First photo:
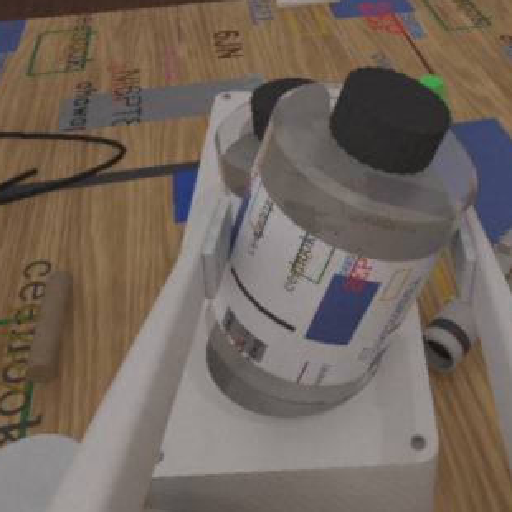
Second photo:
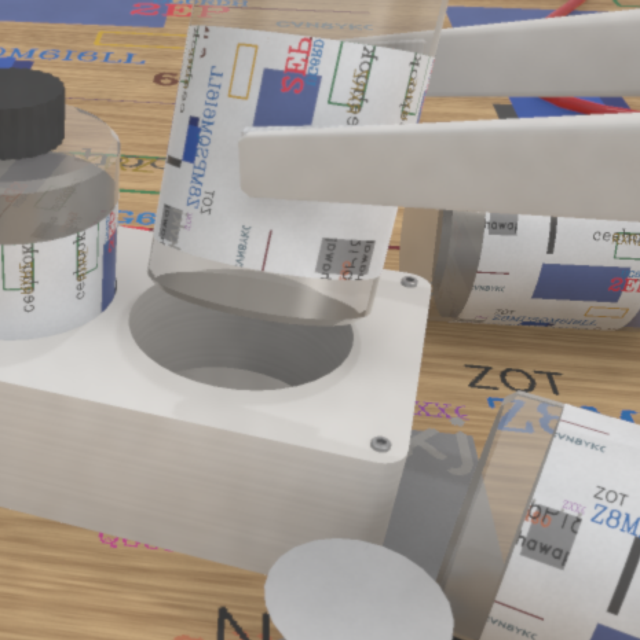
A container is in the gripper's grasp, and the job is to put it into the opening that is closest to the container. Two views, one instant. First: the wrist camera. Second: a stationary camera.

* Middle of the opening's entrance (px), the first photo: (295, 341)
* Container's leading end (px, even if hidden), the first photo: (293, 329)
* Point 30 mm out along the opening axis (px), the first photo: (289, 269)
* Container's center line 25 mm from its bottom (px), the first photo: (319, 272)
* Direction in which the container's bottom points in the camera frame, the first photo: [-0.35, 0.76, 0.55]
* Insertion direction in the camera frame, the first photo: [0.00, 0.81, 0.58]
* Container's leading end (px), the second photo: (255, 296)
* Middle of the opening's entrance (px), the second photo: (239, 324)
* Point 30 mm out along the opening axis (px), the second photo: (253, 212)
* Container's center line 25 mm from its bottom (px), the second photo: (277, 191)
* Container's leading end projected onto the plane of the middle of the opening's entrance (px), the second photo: (251, 327)
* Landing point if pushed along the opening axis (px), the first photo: (294, 349)

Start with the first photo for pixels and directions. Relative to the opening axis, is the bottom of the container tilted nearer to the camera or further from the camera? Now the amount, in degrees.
3° further

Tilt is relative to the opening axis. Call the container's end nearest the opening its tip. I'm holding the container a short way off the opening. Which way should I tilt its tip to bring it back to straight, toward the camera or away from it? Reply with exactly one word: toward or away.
toward

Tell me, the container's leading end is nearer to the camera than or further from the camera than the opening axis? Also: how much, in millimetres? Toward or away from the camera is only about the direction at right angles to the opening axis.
3.0 mm nearer

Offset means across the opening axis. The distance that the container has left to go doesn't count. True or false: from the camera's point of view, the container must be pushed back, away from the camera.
True

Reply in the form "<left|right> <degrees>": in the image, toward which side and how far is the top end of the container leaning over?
right 20
